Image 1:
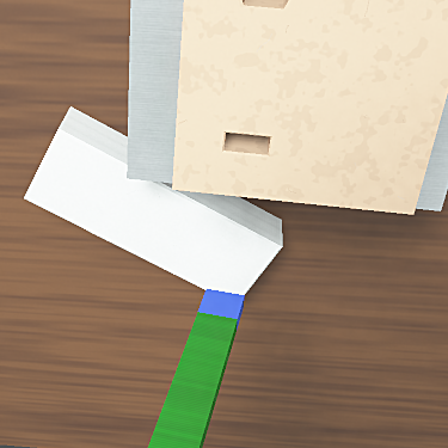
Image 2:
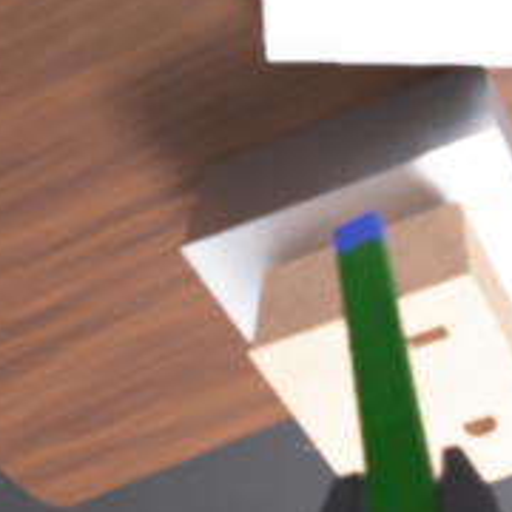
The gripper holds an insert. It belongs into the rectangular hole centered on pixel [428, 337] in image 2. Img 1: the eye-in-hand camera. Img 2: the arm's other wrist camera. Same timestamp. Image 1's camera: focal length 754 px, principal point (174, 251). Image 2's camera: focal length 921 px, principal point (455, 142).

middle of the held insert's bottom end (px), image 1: (224, 298)
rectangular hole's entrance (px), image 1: (246, 144)
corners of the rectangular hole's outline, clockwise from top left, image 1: (225, 133), (270, 137), (268, 155), (223, 151)
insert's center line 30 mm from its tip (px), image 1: (191, 398)
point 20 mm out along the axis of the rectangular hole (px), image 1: (243, 197)
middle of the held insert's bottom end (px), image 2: (357, 226)
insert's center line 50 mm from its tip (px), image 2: (392, 432)
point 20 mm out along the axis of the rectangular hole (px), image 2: (431, 414)
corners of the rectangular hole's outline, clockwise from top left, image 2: (404, 337), (443, 324), (451, 337), (412, 350)
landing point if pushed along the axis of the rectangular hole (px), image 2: (358, 211)
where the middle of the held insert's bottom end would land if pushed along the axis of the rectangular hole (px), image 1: (226, 285)
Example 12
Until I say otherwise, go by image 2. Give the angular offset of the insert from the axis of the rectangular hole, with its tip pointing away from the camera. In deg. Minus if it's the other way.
+4
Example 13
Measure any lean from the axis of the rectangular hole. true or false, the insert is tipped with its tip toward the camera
false
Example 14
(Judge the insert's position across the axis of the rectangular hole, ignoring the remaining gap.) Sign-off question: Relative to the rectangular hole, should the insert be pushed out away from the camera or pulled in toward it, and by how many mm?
Out away from the camera, 31.4 mm
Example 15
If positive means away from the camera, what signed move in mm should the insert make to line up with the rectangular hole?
+31.4 mm
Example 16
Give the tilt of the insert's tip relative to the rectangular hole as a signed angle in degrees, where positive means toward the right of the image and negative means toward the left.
-7°
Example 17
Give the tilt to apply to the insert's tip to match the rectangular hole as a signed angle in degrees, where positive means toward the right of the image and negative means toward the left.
+7°
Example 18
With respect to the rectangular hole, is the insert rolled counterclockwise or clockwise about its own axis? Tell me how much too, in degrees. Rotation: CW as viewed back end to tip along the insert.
counterclockwise, 2 deg
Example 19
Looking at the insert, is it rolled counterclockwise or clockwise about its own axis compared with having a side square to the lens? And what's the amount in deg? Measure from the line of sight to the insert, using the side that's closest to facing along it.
counterclockwise, 19 deg
